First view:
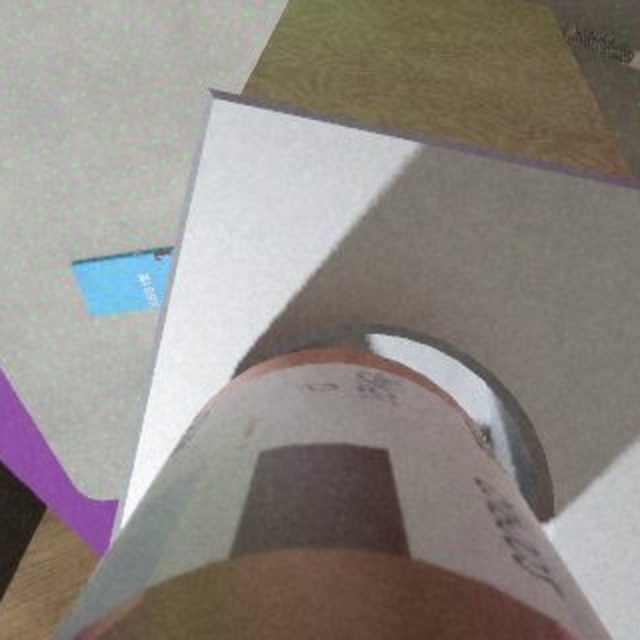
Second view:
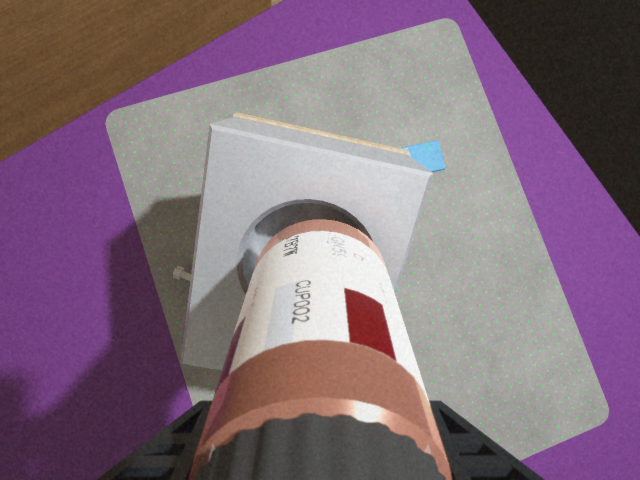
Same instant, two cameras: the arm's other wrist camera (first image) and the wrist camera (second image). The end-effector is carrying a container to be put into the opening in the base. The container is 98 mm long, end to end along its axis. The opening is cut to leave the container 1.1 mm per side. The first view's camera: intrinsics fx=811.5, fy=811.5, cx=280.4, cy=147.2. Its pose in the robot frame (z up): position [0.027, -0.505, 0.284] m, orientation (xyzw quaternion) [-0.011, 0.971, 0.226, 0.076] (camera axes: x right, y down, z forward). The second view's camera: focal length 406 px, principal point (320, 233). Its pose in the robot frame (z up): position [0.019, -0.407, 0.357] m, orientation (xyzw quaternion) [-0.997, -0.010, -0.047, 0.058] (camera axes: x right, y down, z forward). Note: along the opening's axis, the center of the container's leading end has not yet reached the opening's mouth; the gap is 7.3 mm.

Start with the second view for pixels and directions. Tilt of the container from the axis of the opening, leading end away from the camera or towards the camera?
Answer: towards
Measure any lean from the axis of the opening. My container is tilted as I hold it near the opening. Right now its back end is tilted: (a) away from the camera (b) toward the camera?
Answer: a
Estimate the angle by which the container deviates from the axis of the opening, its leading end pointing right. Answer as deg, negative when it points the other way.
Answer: 0
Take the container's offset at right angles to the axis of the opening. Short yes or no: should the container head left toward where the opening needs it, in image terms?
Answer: Yes
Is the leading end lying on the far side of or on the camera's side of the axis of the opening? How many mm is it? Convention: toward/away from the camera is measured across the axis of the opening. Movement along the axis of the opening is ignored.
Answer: far side, 1 mm
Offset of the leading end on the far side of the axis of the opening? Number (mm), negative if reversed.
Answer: 1
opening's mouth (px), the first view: (367, 506)
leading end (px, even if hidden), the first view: (333, 520)
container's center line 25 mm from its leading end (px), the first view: (333, 608)
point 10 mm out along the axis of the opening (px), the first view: (370, 538)
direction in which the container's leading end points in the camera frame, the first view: [0.06, 0.06, 1.00]
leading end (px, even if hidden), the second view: (320, 278)
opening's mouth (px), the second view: (307, 267)
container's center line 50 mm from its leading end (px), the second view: (320, 371)
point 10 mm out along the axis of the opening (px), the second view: (306, 278)
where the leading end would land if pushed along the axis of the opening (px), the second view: (320, 270)
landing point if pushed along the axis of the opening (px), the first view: (333, 498)
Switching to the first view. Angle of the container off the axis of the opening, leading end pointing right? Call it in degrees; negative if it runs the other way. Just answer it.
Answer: 0
